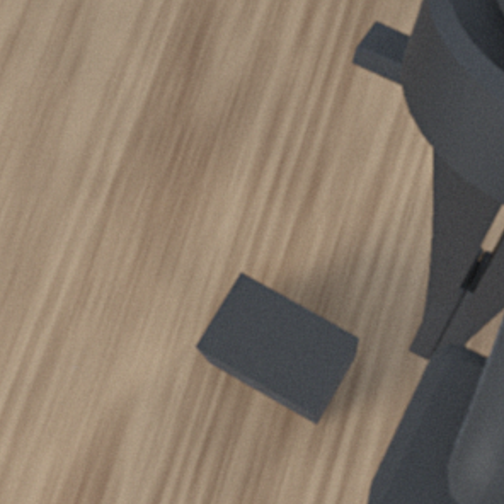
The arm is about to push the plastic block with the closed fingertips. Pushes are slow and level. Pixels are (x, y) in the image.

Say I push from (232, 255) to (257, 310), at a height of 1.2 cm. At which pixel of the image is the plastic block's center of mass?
(280, 351)

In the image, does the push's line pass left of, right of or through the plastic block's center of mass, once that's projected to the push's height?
Through it

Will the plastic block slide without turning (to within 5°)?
Yes.
